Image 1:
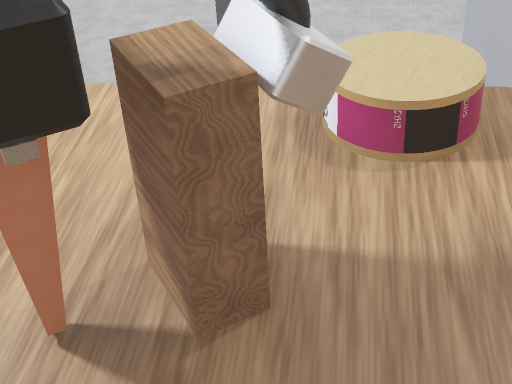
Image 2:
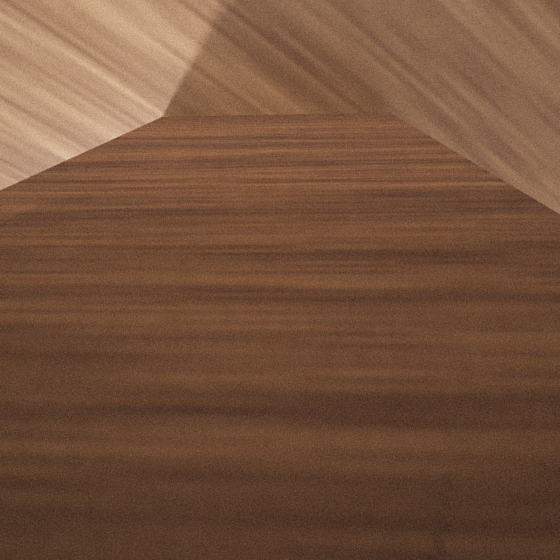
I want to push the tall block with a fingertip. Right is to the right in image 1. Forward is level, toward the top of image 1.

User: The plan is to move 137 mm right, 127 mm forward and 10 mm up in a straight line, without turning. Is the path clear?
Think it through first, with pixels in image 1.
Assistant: Path of the gripper's tip: (53, 324) to (367, 123)
Height above the table: 5 mm to 15 mm
After 37 mm, a finger hits the tall block at (140, 70).
Answer: No.
